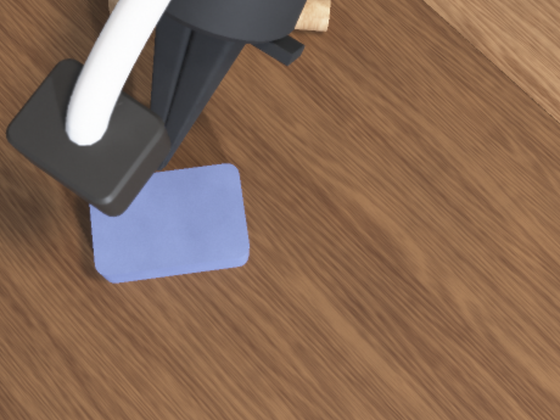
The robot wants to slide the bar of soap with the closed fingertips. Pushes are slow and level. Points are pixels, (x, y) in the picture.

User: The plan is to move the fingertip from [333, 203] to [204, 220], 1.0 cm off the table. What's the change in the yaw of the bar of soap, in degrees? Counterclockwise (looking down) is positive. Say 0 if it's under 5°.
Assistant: 0
